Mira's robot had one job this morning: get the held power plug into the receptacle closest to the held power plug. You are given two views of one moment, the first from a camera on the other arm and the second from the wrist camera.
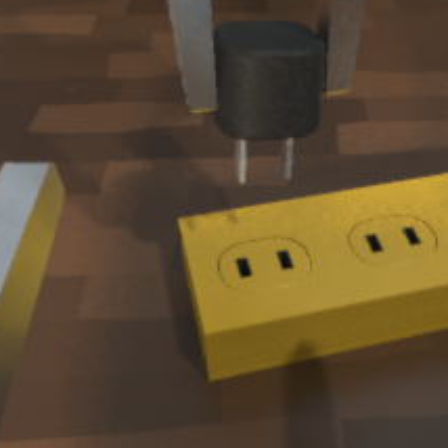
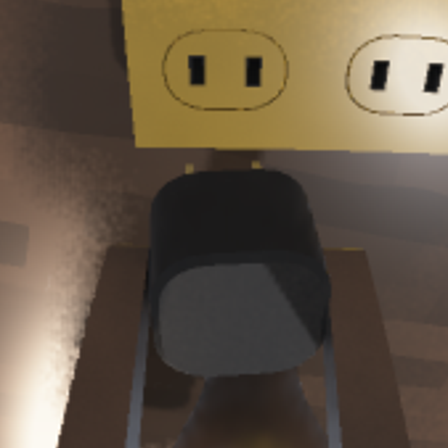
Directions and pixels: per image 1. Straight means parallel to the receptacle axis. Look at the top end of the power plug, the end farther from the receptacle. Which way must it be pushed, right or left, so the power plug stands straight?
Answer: Left
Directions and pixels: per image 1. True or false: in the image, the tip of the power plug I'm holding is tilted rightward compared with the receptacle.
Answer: False
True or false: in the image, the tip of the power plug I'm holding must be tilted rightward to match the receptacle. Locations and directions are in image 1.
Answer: True
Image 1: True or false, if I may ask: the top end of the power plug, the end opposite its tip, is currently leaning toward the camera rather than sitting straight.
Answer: False
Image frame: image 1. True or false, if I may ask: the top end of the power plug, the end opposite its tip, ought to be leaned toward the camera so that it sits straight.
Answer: True
